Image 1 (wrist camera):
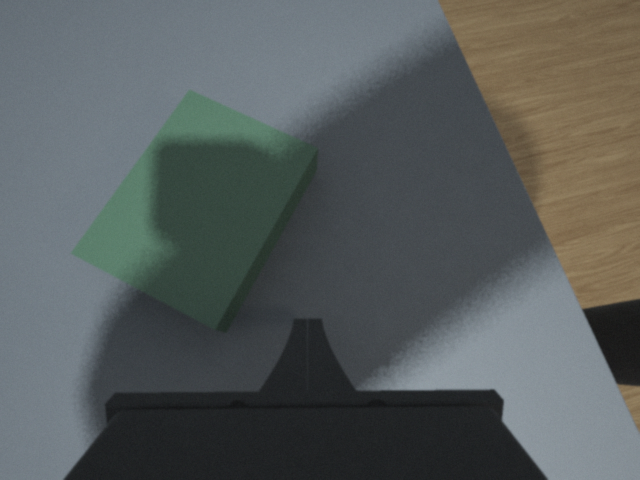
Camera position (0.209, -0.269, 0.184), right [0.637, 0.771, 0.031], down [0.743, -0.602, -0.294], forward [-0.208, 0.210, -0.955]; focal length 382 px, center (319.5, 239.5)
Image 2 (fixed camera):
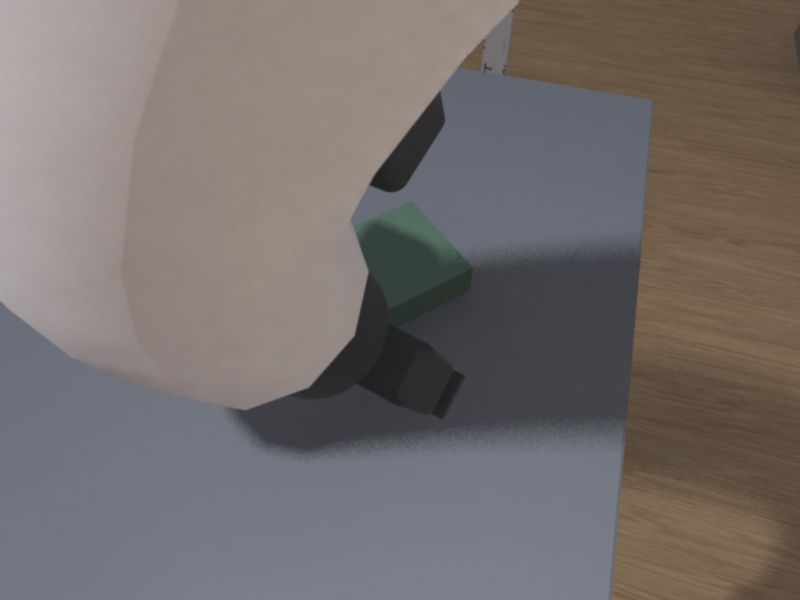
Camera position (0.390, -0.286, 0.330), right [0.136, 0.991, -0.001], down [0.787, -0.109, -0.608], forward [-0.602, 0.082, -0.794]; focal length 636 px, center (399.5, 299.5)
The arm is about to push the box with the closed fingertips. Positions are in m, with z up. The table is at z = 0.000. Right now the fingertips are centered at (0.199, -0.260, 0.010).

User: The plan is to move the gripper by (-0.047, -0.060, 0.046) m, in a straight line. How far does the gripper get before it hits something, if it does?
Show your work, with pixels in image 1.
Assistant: Path of the gripper's tip: (307, 325) to (71, 318)
Height above the table: 0.010 m to 0.057 m
Nothing is in the way.
Answer: All the way

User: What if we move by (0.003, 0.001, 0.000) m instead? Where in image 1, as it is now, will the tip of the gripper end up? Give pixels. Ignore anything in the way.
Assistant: (312, 329)
